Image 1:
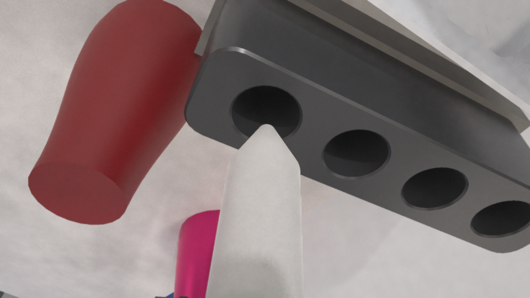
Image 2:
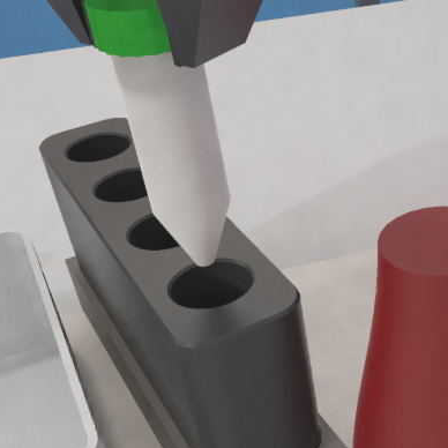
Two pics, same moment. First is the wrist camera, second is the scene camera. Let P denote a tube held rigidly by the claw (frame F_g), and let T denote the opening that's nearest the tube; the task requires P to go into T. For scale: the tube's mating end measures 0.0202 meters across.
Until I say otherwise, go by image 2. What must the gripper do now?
It's lined up and straight, so guide it straight in.
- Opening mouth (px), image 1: x=265, y=116
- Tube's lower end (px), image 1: x=266, y=130
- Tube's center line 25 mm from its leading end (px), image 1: x=262, y=190
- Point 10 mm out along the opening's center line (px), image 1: x=264, y=136
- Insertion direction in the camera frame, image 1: [0.05, -0.67, 0.74]
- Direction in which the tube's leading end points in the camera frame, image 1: [0.05, -0.67, 0.74]
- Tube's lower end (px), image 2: x=205, y=261
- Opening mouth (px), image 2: x=211, y=282
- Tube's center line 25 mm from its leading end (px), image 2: x=186, y=179
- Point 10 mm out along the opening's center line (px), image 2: x=204, y=252
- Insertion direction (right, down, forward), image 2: [0.07, 0.79, 0.61]
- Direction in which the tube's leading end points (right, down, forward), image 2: [0.07, 0.79, 0.60]
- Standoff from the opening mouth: 6.7 mm
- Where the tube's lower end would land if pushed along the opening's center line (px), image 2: x=209, y=281
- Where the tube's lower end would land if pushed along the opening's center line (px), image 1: x=267, y=117
